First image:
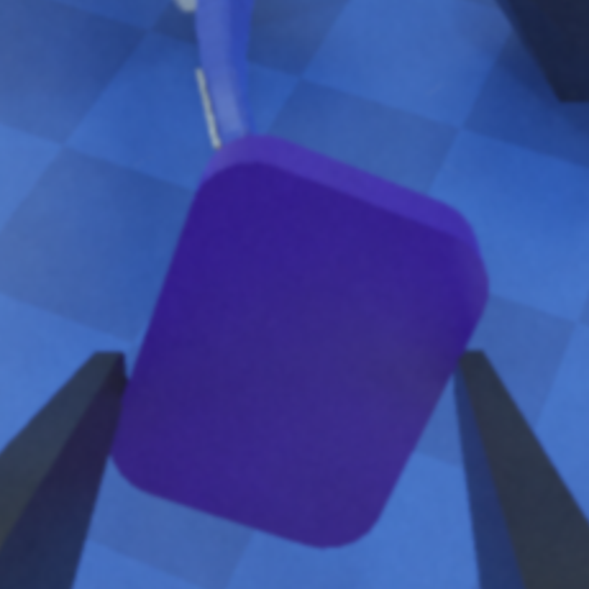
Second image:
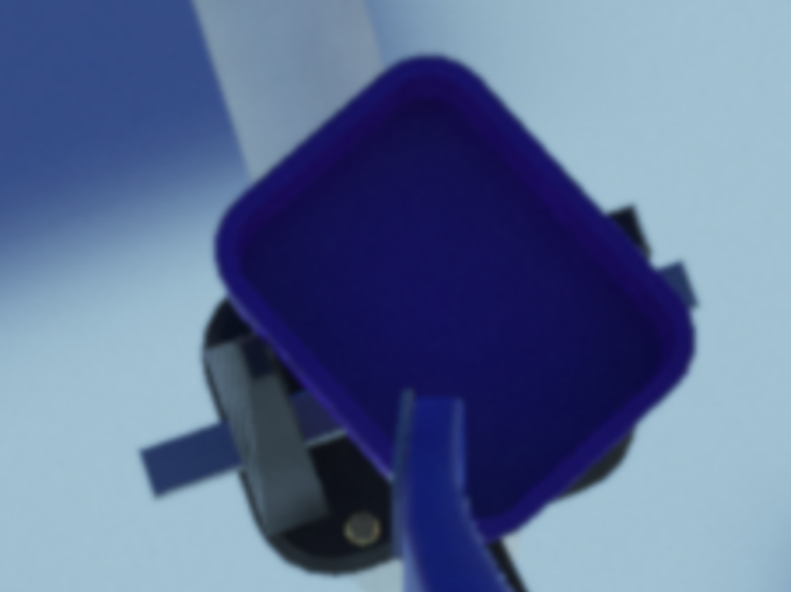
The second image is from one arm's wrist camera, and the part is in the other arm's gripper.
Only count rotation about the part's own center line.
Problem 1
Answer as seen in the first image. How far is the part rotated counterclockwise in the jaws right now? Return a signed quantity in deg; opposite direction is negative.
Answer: -22
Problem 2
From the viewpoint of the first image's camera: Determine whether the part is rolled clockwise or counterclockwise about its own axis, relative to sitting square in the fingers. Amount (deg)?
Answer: Clockwise, 22 degrees
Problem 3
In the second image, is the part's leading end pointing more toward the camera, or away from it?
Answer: Toward
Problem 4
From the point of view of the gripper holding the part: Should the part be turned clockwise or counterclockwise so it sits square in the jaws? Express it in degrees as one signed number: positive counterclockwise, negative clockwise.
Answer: 22
